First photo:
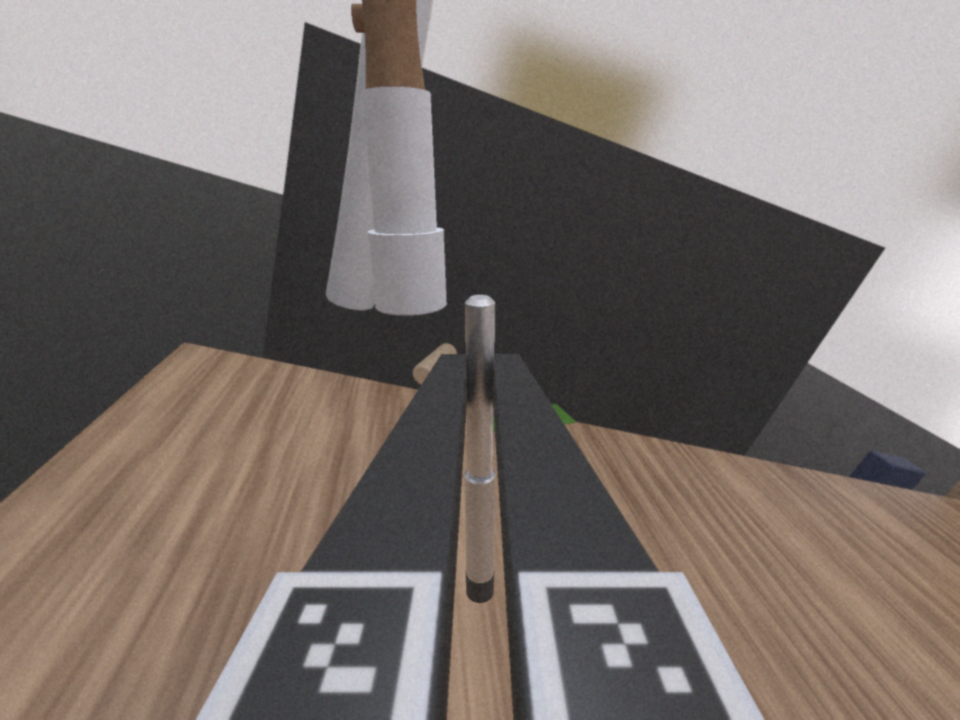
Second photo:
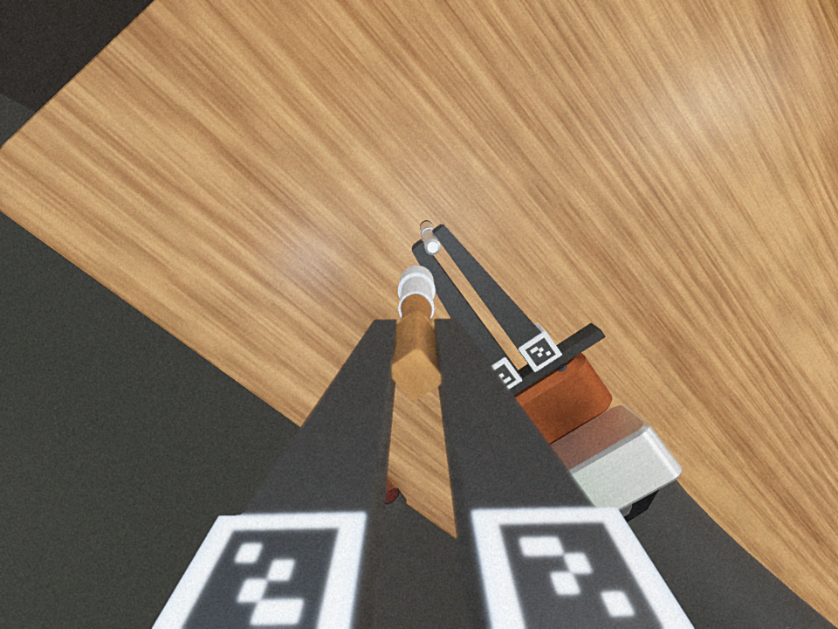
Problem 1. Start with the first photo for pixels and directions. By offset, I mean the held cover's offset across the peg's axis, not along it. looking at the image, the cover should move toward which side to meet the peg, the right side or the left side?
the right side
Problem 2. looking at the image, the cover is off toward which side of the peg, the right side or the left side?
the left side
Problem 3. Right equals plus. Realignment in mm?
16.3 mm
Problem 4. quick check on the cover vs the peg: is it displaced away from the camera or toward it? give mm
toward the camera, 7.2 mm
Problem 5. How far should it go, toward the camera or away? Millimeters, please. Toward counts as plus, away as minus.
-7.2 mm
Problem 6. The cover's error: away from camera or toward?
Toward the camera.
